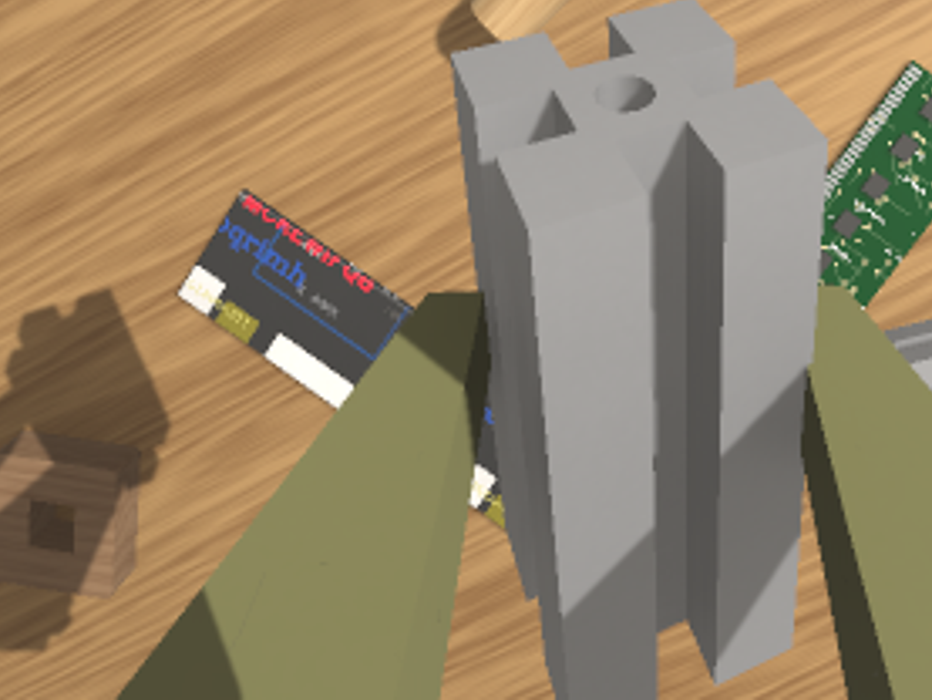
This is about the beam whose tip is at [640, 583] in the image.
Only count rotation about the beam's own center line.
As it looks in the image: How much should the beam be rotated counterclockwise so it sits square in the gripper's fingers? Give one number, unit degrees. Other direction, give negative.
-22
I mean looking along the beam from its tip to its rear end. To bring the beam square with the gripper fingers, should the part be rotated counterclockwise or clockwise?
Counterclockwise
